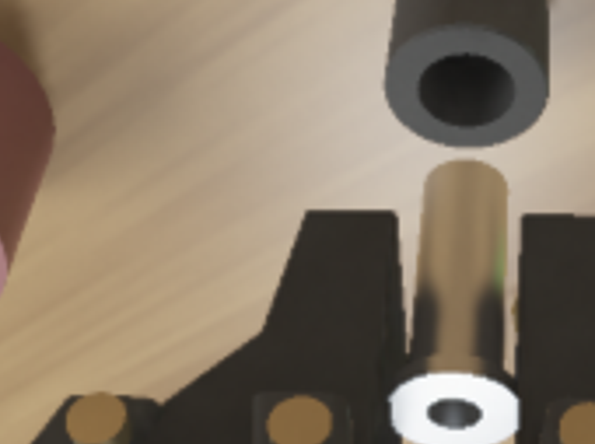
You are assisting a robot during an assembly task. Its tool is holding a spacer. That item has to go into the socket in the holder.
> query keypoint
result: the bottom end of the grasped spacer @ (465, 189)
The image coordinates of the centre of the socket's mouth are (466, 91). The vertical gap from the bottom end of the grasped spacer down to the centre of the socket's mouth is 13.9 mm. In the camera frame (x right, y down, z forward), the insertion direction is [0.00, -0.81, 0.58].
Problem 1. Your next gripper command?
It's lined up and straight, so push it straight in.
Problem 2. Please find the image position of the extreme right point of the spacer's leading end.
(508, 191)
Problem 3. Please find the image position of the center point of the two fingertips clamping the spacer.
(460, 291)
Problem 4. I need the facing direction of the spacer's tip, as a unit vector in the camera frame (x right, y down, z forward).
[0.00, -0.81, 0.58]
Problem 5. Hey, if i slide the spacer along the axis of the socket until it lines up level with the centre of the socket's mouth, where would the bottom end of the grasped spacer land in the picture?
(471, 95)
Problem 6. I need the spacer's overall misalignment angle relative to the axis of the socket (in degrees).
0°
